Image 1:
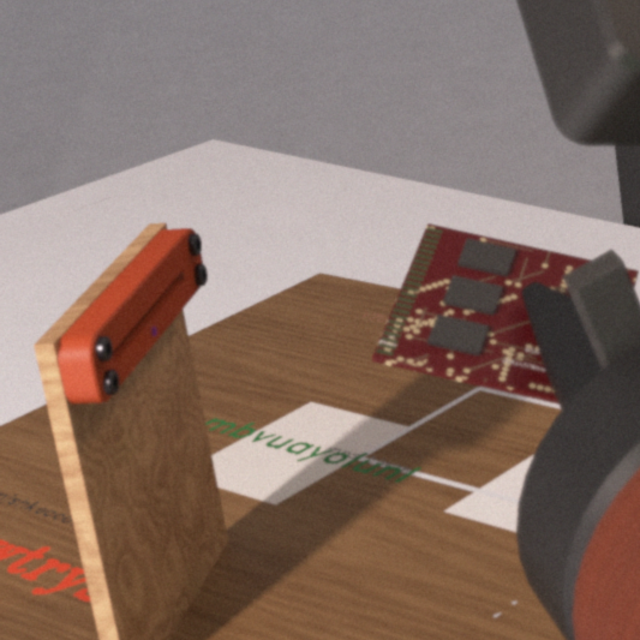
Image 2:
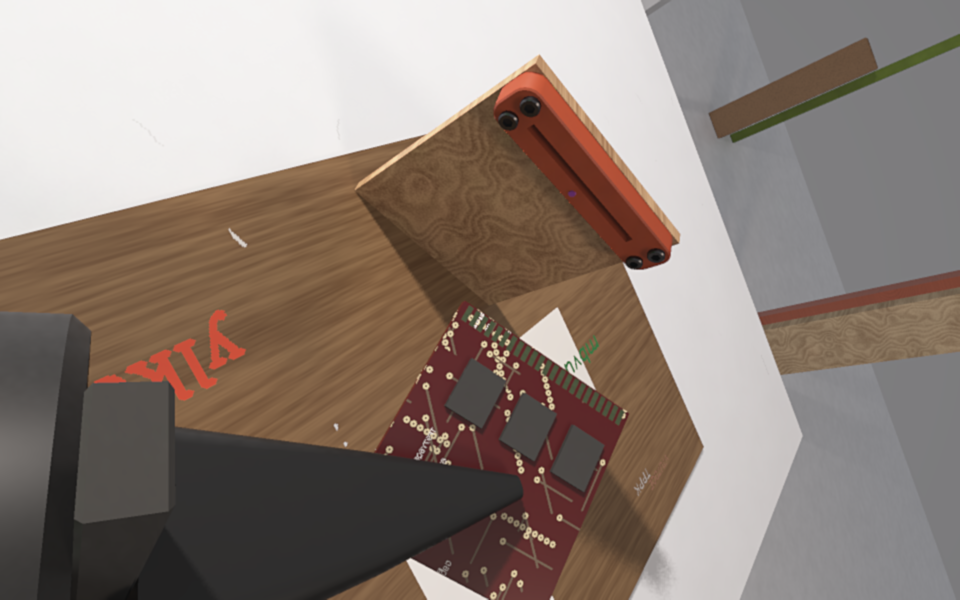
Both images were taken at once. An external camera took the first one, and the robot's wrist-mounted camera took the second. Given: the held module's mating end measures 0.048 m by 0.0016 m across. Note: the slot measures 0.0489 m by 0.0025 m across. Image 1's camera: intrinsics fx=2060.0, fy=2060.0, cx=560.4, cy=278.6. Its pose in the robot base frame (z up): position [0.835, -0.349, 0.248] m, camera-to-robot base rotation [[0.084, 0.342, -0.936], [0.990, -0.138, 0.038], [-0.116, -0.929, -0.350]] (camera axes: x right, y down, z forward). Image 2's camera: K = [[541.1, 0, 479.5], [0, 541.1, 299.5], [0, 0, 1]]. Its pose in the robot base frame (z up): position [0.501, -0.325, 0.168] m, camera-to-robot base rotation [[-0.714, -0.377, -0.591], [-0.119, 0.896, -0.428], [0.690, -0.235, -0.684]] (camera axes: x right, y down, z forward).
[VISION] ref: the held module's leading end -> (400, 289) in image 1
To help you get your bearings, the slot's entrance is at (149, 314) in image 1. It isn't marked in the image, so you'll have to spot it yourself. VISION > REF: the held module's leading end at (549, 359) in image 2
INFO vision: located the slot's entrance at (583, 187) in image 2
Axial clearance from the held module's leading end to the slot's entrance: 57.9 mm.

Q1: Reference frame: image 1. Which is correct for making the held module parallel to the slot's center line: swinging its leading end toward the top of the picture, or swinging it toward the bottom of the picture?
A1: down

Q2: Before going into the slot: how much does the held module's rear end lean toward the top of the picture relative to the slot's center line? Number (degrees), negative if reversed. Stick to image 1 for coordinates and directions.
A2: -16

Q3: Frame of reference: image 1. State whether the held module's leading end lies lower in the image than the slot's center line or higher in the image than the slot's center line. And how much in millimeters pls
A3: 2.3 mm higher

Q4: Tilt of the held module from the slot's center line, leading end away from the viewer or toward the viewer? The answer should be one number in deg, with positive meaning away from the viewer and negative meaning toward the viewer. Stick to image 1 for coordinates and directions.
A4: -6

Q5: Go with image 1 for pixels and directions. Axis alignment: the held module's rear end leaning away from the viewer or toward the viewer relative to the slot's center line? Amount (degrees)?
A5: 6° away

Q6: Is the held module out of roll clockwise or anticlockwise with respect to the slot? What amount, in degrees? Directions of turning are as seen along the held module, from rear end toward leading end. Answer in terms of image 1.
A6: 16° anticlockwise
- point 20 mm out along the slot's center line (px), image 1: (235, 309)
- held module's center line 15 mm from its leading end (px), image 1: (467, 304)
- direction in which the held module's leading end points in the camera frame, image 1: [-0.97, -0.22, 0.07]
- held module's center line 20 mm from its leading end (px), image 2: (509, 439)
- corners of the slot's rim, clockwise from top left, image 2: (526, 128), (533, 124), (632, 239), (625, 242)
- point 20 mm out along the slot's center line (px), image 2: (570, 238)
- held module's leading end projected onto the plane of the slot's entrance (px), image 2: (591, 186)
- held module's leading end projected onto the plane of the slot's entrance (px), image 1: (149, 304)
